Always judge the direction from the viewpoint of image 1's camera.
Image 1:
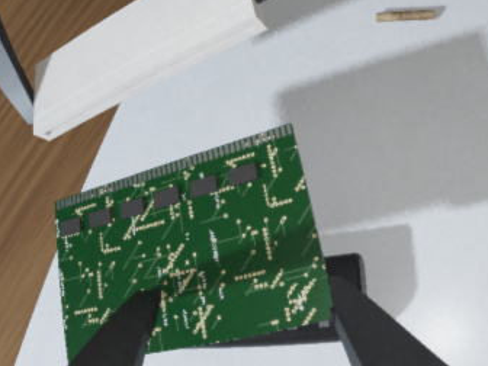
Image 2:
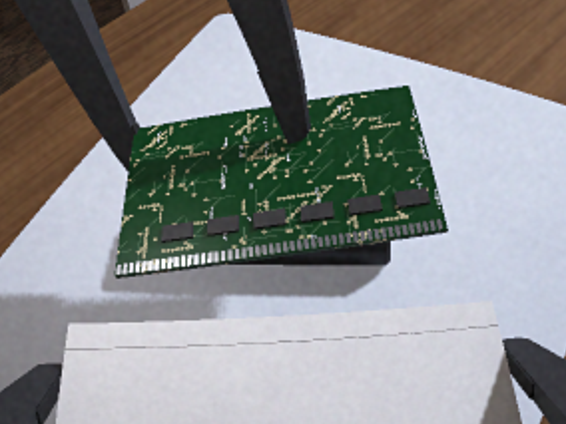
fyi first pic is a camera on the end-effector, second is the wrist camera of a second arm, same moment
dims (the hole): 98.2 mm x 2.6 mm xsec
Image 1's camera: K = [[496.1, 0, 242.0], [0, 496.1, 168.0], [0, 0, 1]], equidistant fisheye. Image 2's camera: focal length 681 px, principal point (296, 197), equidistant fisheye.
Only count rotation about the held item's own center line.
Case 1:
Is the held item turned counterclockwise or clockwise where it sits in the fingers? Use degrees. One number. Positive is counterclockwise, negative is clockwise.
20

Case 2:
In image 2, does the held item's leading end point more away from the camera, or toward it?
Toward
